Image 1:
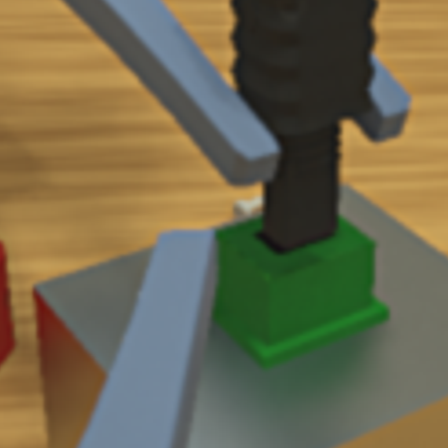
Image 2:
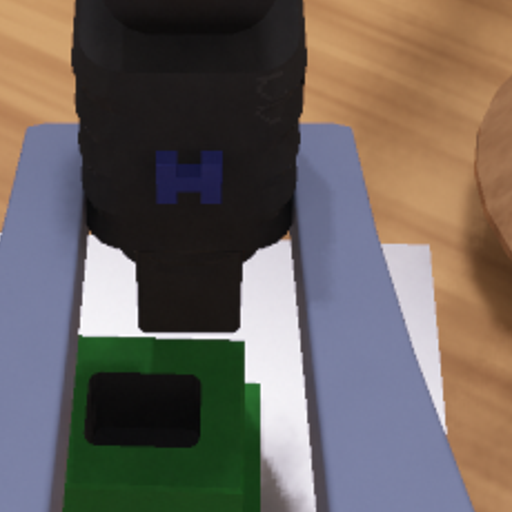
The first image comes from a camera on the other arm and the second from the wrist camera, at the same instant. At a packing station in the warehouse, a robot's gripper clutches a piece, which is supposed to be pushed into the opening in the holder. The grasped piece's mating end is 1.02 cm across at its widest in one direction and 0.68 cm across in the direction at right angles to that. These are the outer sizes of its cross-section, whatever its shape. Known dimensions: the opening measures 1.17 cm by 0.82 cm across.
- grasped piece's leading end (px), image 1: (300, 230)
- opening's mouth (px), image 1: (294, 234)
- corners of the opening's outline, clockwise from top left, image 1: (250, 233), (310, 213), (338, 235), (277, 256)
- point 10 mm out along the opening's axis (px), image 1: (295, 181)
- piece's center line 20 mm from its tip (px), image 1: (302, 114)
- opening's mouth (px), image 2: (143, 409)
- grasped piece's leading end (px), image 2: (189, 305)
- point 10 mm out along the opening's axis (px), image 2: (141, 359)
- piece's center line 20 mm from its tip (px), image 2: (189, 190)
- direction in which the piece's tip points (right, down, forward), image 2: [0.00, 0.69, 0.73]
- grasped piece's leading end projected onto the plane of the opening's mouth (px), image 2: (189, 338)
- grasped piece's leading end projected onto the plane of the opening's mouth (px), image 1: (300, 266)

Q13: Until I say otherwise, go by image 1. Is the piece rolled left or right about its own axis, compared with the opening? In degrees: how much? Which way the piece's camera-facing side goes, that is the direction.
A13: 2 deg right

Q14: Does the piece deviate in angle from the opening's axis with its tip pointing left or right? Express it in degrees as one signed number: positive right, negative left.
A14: 0

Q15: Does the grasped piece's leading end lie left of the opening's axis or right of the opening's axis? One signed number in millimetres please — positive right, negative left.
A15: 1

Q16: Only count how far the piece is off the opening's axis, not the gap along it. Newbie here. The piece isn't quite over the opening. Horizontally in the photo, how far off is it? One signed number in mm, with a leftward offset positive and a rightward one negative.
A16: -1 mm

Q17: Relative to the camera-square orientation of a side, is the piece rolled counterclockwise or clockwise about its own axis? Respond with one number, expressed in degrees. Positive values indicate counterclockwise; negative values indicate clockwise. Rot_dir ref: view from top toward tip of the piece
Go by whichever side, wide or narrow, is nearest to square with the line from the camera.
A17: 36

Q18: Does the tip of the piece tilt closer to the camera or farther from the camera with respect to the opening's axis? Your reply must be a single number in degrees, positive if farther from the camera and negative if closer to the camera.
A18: 0

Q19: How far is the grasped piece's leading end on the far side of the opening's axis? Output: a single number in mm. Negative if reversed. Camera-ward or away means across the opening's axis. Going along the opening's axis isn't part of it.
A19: -9
